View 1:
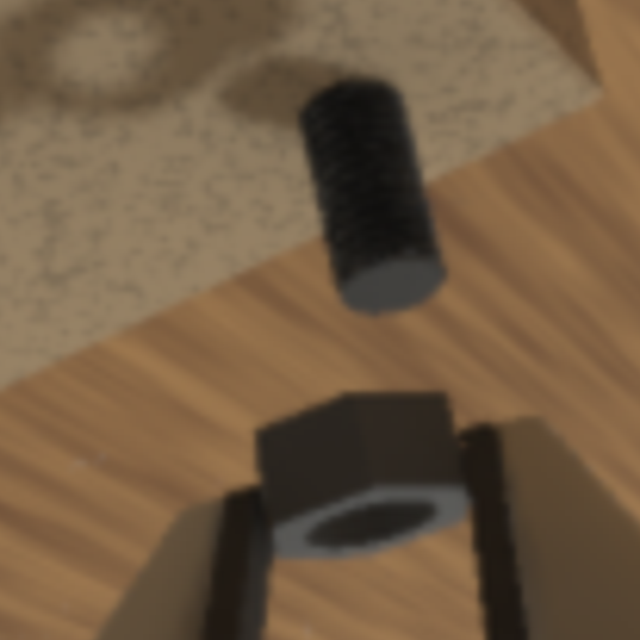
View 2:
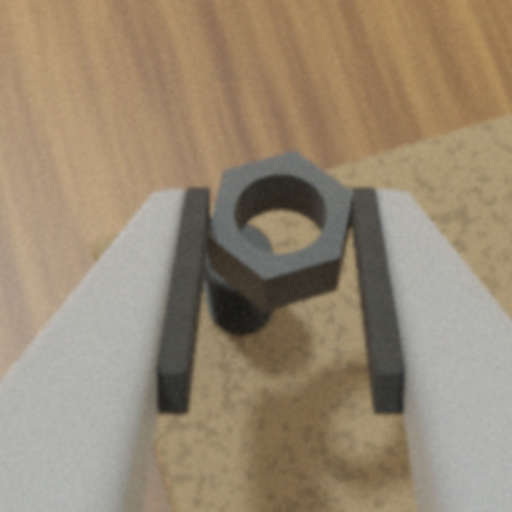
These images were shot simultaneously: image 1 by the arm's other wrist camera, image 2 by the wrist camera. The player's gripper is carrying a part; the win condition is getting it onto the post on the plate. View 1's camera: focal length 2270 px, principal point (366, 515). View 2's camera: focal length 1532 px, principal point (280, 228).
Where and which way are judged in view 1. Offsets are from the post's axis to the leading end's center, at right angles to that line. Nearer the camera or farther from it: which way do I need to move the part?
Farther from it.
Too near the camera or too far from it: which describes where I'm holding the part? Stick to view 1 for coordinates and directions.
Too near the camera.
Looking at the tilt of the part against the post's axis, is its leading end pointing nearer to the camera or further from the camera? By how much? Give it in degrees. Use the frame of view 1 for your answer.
7 degrees nearer
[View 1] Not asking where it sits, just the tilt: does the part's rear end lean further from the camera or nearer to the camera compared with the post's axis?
further
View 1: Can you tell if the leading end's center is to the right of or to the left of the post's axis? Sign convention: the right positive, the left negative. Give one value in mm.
-5.0
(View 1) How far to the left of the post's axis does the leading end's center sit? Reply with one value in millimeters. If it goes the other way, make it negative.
5.0
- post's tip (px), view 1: (392, 288)
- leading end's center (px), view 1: (348, 427)
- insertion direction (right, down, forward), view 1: [-0.20, -0.90, 0.40]
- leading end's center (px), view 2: (280, 249)
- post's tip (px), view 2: (237, 254)
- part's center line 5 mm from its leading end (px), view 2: (280, 222)
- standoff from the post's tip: 11.6 mm
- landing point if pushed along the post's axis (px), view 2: (280, 293)
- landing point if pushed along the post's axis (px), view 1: (315, 276)
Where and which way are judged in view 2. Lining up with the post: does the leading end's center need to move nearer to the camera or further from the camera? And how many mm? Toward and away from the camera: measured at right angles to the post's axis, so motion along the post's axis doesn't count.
4.7 mm further
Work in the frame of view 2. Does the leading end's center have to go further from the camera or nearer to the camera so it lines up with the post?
further
